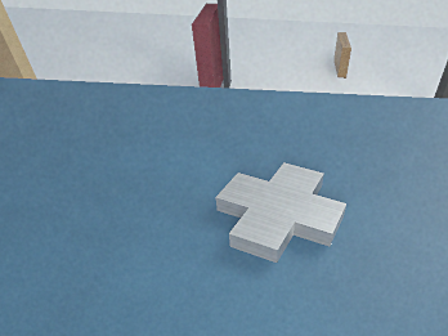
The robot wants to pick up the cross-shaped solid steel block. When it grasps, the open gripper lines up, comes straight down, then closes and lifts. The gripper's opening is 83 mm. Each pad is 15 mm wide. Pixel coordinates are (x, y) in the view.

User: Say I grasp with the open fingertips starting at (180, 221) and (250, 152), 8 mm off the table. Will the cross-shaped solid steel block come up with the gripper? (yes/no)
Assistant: no
